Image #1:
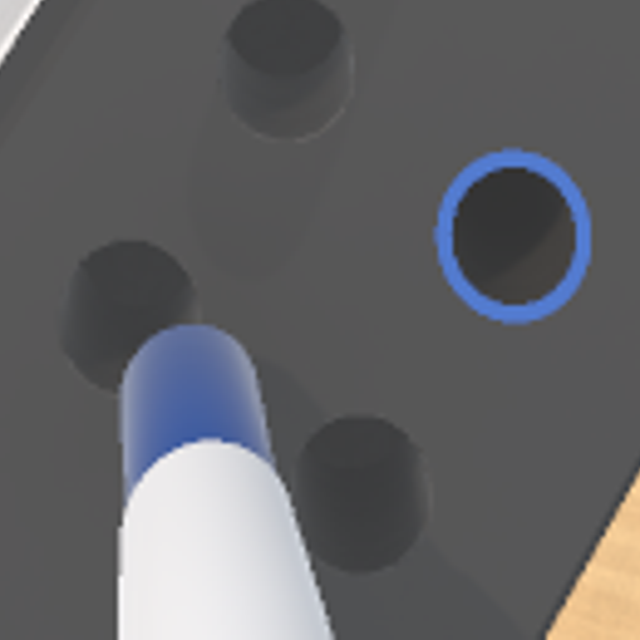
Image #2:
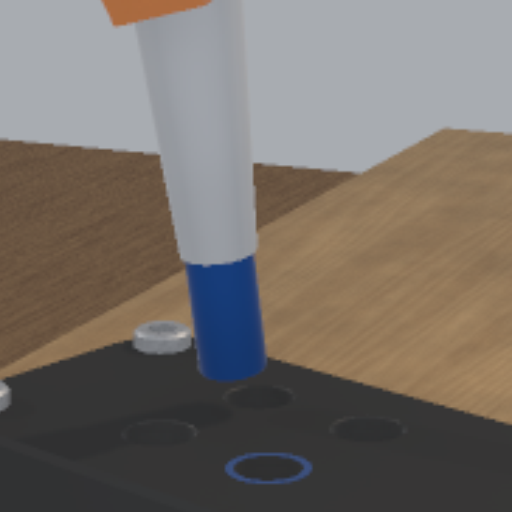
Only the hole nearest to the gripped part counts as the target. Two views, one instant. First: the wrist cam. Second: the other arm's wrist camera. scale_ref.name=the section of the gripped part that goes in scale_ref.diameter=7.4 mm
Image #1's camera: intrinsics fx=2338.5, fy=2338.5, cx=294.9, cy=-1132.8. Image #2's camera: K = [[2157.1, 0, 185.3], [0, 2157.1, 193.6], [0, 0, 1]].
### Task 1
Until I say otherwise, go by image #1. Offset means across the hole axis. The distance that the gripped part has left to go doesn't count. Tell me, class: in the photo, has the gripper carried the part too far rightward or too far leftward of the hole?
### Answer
It has carried it too far rightward.
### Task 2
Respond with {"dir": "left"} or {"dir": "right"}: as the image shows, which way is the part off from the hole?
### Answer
{"dir": "right"}
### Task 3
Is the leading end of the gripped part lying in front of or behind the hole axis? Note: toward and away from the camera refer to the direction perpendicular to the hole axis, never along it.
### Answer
Behind
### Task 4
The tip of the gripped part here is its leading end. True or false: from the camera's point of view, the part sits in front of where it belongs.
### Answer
False
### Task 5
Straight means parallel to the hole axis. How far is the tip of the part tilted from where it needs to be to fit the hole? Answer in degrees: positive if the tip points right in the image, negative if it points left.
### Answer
-6°
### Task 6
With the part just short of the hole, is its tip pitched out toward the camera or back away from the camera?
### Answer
Out toward the camera
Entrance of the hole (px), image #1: [129, 318]
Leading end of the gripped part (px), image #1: [188, 395]
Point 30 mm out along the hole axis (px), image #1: [90, 574]
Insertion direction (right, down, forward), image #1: [-0.01, 0.24, 0.97]
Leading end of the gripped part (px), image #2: [233, 367]
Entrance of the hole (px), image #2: [259, 396]
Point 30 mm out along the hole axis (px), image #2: [256, 128]
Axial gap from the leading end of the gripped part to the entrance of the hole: 4.4 mm
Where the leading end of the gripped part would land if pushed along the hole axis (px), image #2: [234, 406]
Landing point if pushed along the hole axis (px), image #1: [191, 364]
